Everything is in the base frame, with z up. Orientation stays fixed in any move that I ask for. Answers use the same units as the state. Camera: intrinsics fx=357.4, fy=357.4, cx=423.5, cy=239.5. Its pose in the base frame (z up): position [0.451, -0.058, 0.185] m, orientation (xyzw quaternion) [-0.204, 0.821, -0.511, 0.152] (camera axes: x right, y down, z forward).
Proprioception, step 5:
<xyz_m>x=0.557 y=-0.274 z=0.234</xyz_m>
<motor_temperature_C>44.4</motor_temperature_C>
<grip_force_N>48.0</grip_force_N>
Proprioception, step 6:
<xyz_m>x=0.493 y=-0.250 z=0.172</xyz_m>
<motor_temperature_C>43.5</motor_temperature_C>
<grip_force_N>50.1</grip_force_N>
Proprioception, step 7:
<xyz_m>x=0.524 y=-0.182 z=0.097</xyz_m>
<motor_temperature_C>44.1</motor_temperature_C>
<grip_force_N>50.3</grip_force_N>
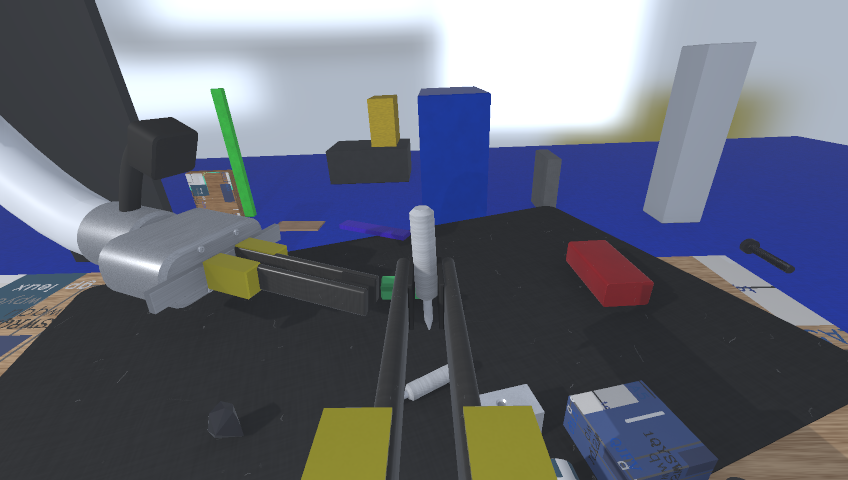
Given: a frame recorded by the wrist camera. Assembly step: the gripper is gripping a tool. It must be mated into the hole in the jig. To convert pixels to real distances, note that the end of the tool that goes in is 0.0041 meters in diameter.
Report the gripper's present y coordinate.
-0.182
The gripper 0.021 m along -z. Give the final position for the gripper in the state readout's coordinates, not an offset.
x=0.524 y=-0.182 z=0.076
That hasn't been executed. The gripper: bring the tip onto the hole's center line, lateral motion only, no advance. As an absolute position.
x=0.491 y=-0.199 z=0.097
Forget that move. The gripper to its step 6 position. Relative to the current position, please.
x=-0.031 y=-0.068 z=0.075
